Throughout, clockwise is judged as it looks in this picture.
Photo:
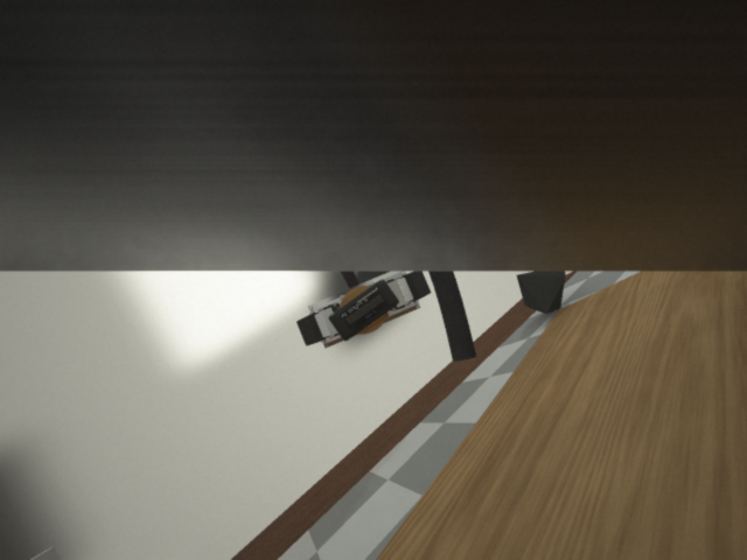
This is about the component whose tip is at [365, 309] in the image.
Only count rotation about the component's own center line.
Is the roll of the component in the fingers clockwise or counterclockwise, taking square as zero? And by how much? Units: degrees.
counterclockwise, 12 degrees
